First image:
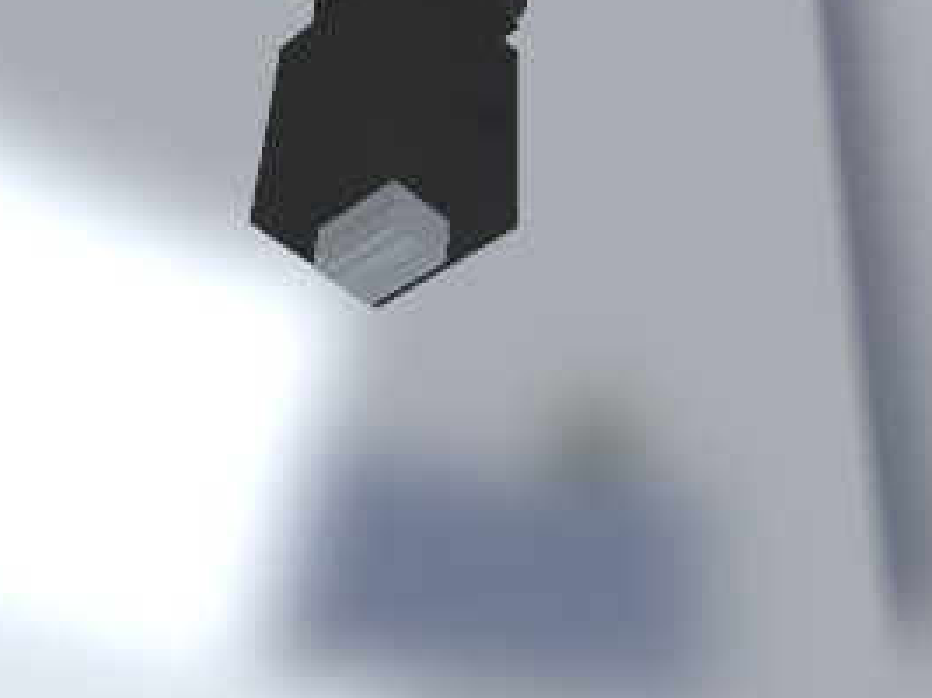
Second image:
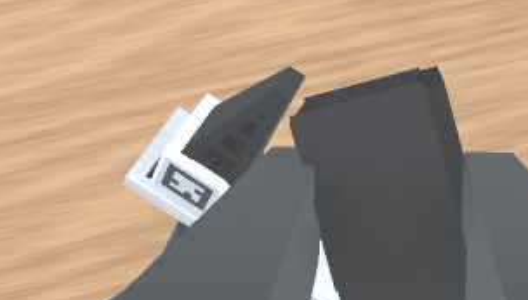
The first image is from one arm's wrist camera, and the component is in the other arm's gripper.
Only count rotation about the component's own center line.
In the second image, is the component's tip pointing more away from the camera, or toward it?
away

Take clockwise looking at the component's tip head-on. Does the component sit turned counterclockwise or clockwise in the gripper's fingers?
clockwise
